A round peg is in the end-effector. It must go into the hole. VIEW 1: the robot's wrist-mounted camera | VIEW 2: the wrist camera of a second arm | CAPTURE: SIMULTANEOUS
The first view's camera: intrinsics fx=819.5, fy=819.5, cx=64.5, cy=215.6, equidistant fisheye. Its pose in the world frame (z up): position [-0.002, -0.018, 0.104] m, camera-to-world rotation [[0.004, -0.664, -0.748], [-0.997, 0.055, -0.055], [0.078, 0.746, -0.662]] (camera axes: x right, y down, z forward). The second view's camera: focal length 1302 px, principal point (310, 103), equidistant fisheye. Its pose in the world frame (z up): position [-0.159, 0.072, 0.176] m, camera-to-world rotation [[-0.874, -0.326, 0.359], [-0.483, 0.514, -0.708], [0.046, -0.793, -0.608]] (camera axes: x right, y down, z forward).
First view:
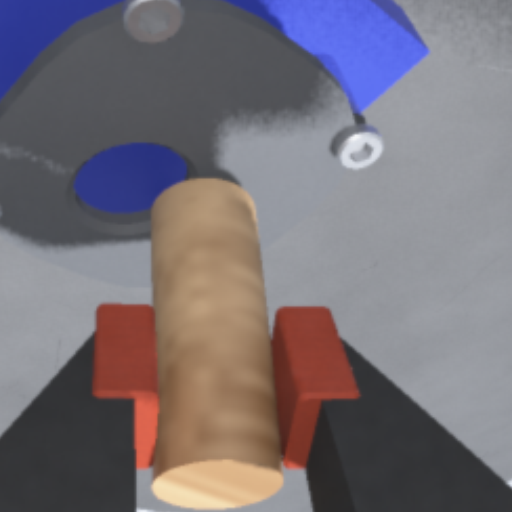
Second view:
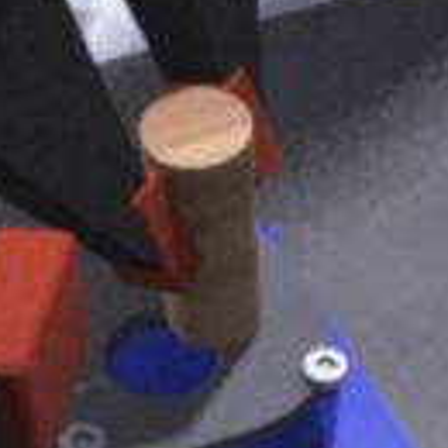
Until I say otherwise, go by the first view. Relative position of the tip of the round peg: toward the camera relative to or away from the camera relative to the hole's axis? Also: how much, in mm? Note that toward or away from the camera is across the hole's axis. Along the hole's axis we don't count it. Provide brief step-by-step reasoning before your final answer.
The first view: tip at (203, 214), hole at (133, 191)
The second view: tip at (214, 310), hole at (163, 352)
Let g be the gap along the axis, d the offset away from the first view's camera, and s the offset to the right in the first view
s ≈ 8.7 mm
In the first view it looks 4.9 mm out along the axis: 0.74 g + 0.67 d - 0.04 s = 4.9
In the second view it looks 8.0 mm across the axis (right is positive): 0.93 d + 0.37 s = 8.0
Solving: g = 2.4 mm, d = 5.1 mm
Answer: away, 5.1 mm
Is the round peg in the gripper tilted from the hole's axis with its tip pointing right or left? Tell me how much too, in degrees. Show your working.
Tip at (203, 214)
30 mm back along its center line: (214, 408)
If it were straight, that would be at (248, 405)
The difference has a component of 33.6 px left
At about 8.52 px/mm, that's 33.6 / 8.52 = 3.9 mm
Its rear end leans asin(3.9 / 30) = 7° that way, so its tip points right
Answer: right, 7°
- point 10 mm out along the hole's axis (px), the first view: (143, 248)
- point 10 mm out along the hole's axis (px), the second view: (161, 307)
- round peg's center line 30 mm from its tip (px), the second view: (200, 177)
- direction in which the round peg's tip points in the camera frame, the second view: [0.01, 0.71, 0.70]
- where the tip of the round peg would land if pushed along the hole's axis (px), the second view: (214, 320)
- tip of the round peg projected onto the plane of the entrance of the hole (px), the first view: (199, 202)
